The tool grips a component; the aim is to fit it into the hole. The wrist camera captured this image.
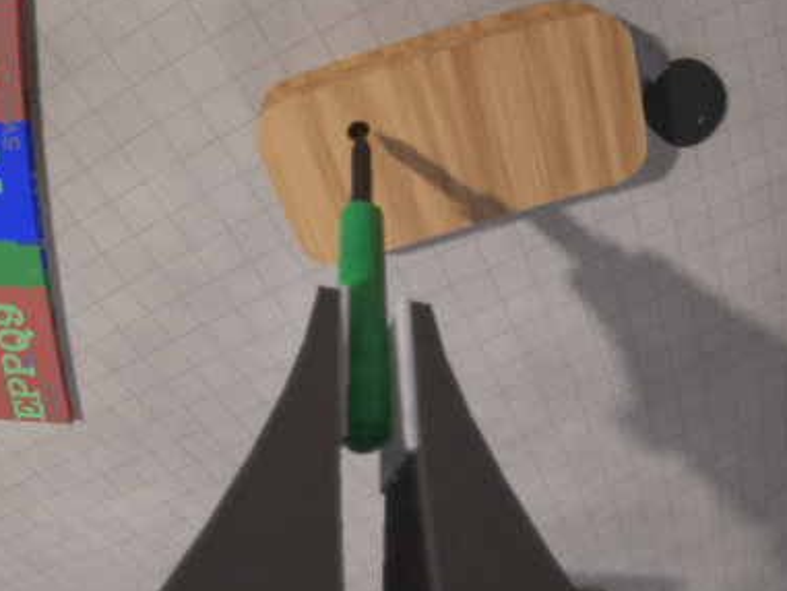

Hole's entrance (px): (359, 131)
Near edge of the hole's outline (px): (356, 121)
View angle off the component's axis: 33.9°
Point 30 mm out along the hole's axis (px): (370, 181)
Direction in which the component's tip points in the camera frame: [0.01, -0.80, 0.60]
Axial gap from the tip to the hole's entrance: 4.0 mm
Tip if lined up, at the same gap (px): (360, 137)
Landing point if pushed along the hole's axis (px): (360, 127)
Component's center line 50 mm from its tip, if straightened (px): (384, 233)
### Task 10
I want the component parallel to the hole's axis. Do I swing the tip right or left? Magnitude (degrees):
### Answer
Left, 6.9°
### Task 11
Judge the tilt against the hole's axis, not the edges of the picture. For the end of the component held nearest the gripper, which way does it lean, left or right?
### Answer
left
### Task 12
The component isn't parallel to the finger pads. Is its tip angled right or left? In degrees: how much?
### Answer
0.0°
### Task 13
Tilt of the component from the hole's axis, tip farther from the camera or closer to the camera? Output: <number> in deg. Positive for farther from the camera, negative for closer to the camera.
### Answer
-13.8
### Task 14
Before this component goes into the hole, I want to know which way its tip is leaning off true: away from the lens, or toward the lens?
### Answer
Toward the lens
